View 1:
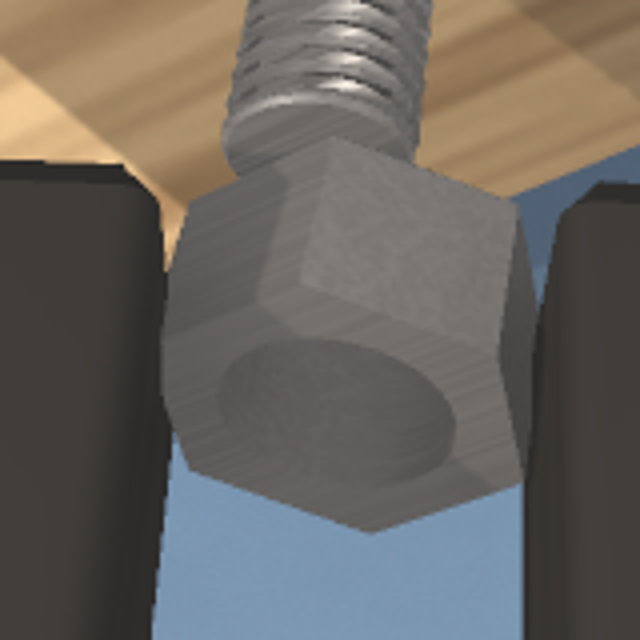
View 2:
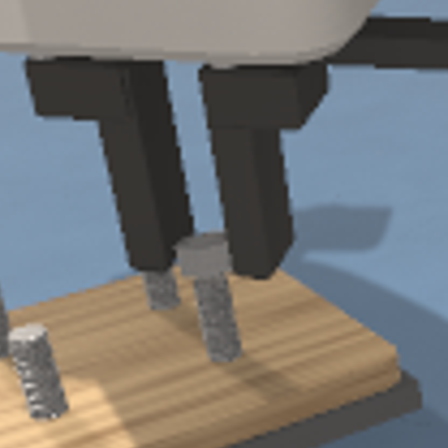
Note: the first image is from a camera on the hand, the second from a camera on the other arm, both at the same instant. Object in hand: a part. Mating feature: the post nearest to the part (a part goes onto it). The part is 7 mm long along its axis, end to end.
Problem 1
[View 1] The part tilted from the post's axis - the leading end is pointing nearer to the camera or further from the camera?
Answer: Further
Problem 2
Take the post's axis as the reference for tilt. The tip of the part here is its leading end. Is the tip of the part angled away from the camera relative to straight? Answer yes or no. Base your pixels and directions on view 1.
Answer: yes
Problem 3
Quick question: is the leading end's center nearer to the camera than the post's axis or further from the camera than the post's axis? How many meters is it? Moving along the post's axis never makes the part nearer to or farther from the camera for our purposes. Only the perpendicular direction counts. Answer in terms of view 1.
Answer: 0.0015 m further
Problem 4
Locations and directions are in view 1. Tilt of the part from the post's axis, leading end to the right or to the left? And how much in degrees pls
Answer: 4° right
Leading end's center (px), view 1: [369, 260]
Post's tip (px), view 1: [317, 158]
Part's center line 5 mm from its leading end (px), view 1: [345, 372]
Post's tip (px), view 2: [209, 280]
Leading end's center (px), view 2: [215, 269]
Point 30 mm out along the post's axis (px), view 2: [181, 147]
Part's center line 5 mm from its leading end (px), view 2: [209, 247]
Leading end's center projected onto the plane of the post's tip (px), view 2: [218, 283]
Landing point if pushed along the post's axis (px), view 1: [378, 188]
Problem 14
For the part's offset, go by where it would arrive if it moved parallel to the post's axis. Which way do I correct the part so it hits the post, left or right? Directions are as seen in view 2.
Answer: left
